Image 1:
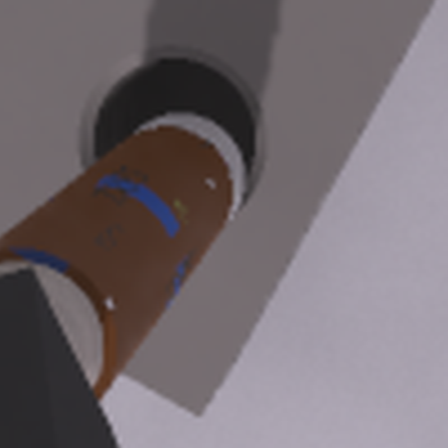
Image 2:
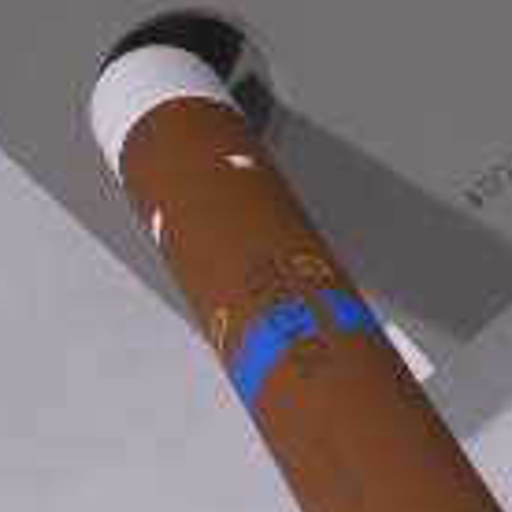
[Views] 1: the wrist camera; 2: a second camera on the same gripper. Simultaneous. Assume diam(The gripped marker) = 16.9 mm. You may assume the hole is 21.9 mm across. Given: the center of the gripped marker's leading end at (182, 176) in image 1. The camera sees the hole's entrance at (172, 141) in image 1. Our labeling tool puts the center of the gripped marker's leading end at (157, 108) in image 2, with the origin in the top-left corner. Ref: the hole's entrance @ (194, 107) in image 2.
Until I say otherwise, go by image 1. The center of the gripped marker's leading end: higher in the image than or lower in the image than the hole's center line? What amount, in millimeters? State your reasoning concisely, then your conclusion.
Leading end at (182, 176), hole at (172, 141)
Gap along the axis ≈ 0.5 mm
Pushed straight in, it lands at (183, 175)
Its miss has a component of 34.2 px down in the image
Scale that way ≈ 7.54 px/mm
Offset = 34.2 / 7.54 = 4.5 mm
=> Lower, 4.5 mm
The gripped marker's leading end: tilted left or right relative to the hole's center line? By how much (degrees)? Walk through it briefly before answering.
Leading end at (182, 176)
50 mm back along its center line: (117, 243)
If it were straight, that would be at (112, 223)
The difference has a component of 5.1 px right
At about 9.04 px/mm, that's 5.1 / 9.04 = 0.6 mm
Its tail end leans asin(0.6 / 50) = 1° that way, so its leading end points left
=> Left, 1°
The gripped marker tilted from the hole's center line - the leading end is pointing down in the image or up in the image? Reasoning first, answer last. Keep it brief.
Leading end at (182, 176)
50 mm back along its center line: (117, 243)
If it were straight, that would be at (112, 223)
The difference has a component of 20.6 px down in the image
At about 9.12 px/mm, that's 20.6 / 9.12 = 2.3 mm
Its tail end leans asin(2.3 / 50) = 3° that way, so its leading end points up in the image
=> Up
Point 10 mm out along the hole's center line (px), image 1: (159, 148)
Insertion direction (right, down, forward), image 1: [0.17, -0.12, 0.98]
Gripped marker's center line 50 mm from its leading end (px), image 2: (289, 327)
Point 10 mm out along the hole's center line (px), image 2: (222, 146)
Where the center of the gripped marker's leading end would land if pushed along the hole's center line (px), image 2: (156, 106)
